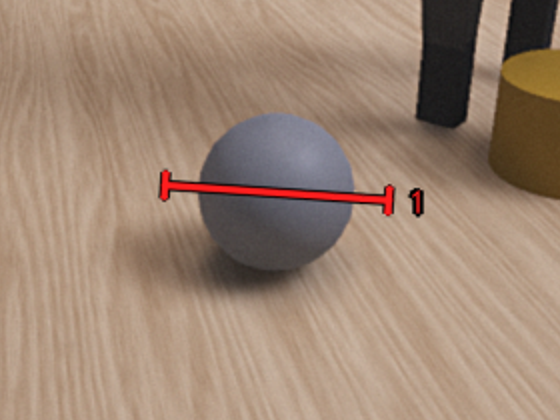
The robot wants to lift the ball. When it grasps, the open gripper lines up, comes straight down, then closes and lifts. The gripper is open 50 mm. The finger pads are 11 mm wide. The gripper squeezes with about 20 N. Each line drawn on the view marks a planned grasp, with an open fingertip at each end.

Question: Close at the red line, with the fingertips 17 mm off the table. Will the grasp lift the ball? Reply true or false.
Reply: true
